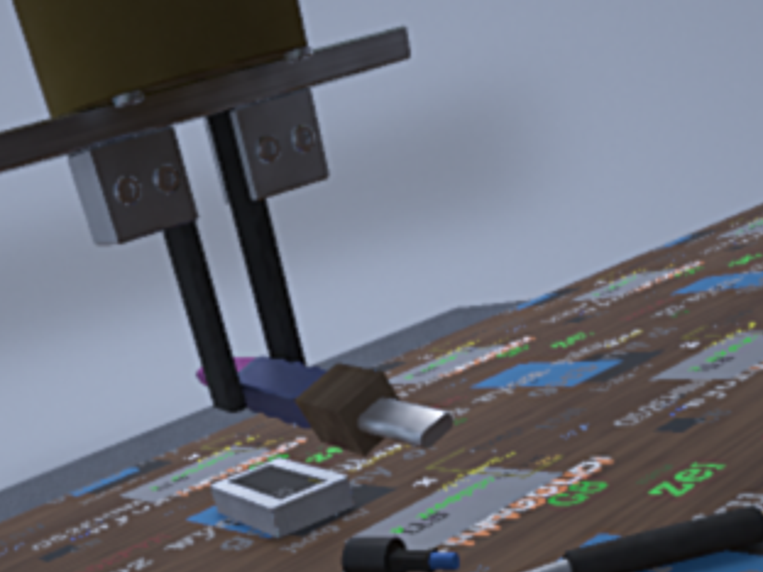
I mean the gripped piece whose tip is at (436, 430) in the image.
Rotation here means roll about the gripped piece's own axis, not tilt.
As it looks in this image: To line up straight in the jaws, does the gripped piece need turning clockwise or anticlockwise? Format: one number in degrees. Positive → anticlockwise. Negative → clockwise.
-19
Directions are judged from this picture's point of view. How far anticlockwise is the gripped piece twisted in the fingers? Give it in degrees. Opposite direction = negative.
+19
